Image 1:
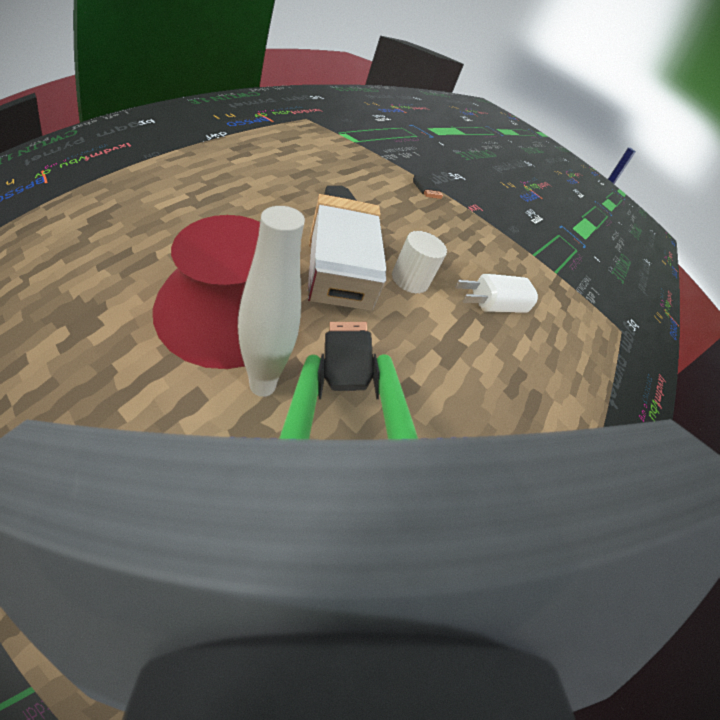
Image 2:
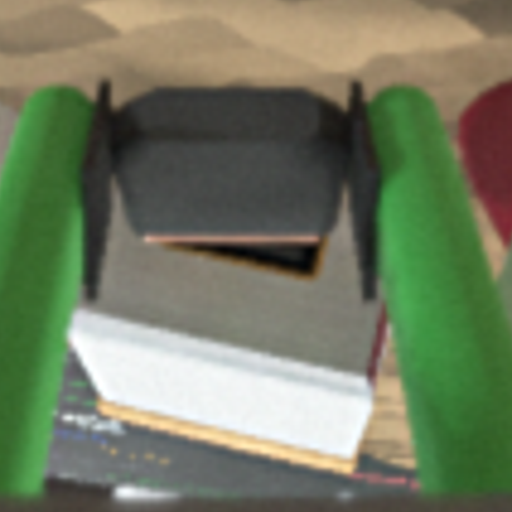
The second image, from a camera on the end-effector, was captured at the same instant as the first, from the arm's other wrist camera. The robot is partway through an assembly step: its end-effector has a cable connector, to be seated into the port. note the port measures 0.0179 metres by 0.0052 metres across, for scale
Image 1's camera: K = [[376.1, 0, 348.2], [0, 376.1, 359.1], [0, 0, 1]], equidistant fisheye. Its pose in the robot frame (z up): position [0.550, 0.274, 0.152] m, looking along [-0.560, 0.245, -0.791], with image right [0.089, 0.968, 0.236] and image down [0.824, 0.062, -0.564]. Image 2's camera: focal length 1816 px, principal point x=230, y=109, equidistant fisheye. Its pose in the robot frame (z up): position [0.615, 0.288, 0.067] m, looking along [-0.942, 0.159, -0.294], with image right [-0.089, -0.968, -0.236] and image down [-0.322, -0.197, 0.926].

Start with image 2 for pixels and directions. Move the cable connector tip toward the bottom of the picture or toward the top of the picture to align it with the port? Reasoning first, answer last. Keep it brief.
Tip at x=233, y=221, port at x=243, y=238
Gap along the axis ≈ 23.9 mm
Pushed straight in, it lands at x=236, y=273
Its miss has a component of 34.5 px toward the bottom of the picture
Scale that way ≈ 8.53 px/mm
Offset = 34.5 / 8.53 = 4.0 mm
So: Up
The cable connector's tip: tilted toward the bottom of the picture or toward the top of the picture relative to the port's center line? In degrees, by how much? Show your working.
Tip at x=233, y=221
30 mm back along its center line: x=229, y=128
If it were straight, that would be at x=227, y=133
The difference has a component of 5.3 px toward the top of the picture
At about 11.22 px/mm, that's 5.3 / 11.22 = 0.5 mm
Its back end leans asin(0.5 / 30) = 1° that way, so its tip points toward the bottom of the picture
So: Down, 1°
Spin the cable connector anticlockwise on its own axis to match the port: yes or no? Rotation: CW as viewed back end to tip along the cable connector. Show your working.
Across its tip, its midline runs from x=148, y=221 to x=318, y=220
Matched to the port, that would run from x=150, y=201 to x=316, y=240
So it's rolled about 14° anticlockwise
So: No
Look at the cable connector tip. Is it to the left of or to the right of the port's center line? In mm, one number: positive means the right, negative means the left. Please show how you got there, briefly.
Tip at x=233, y=221, port at x=243, y=238
Gap along the axis ≈ 23.9 mm
Pushed straight in, it lands at x=236, y=273
Its miss has a component of 6.9 px to the left
Scale that way ≈ 8.78 px/mm
Offset = 6.9 / 8.78 = 0.8 mm
So: -0.8
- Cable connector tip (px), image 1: x=348, y=324
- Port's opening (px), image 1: x=345, y=294
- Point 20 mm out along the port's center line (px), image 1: x=346, y=323
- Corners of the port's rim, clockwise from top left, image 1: x=329, y=288, x=364, y=293, x=361, y=300, x=327, y=295
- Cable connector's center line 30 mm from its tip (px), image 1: x=348, y=380
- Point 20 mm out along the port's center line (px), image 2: x=241, y=192
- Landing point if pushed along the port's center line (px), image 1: x=347, y=288
